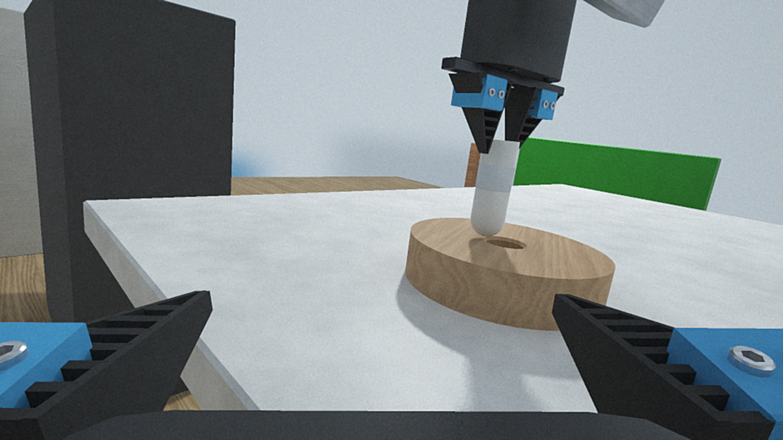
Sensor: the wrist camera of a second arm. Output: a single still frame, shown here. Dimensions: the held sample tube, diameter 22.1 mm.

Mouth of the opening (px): (505, 242)
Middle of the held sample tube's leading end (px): (484, 235)
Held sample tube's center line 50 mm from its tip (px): (498, 159)
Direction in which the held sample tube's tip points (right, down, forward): [-0.12, 0.97, 0.23]
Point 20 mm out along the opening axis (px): (510, 212)
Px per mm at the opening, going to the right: 1.6
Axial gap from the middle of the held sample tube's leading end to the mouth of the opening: 2 mm
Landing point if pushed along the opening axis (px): (484, 238)

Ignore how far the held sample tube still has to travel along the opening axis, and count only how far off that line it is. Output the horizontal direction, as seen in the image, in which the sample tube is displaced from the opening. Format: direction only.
left

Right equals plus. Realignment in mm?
13 mm

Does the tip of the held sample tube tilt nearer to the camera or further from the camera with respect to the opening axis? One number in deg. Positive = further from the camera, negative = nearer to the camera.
0
